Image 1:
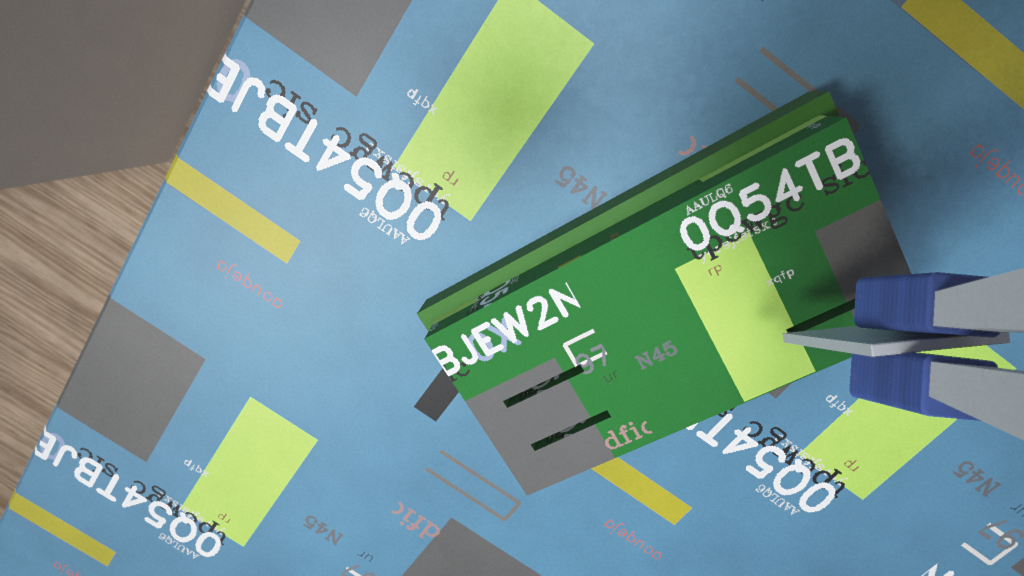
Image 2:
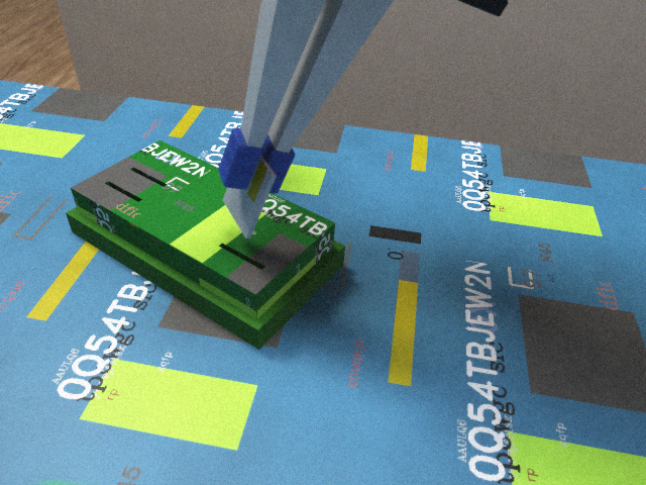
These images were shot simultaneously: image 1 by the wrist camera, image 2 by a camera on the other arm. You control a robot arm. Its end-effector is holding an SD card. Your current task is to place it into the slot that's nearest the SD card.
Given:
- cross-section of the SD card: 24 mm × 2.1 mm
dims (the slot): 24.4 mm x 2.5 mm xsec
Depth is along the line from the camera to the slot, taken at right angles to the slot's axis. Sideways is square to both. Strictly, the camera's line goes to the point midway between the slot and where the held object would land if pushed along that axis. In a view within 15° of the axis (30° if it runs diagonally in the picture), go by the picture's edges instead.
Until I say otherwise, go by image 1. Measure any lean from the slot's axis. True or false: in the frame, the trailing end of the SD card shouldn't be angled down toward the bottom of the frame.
False
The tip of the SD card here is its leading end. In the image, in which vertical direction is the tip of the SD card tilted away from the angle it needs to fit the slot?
Down
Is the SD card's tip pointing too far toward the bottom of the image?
Yes
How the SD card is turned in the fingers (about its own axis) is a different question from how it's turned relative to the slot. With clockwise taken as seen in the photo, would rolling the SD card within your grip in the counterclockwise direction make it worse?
Yes
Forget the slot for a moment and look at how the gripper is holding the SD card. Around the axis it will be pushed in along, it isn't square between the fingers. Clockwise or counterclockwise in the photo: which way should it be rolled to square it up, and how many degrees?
clockwise, 11 degrees
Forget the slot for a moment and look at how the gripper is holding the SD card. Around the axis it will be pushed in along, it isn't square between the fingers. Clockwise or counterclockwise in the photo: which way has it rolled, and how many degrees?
counterclockwise, 11 degrees
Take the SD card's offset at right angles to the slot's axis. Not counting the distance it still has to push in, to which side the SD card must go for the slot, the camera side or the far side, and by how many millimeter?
To the far side, 5.4 mm.
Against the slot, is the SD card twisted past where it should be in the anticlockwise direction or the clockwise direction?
clockwise
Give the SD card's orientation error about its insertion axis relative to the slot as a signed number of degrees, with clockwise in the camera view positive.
24°
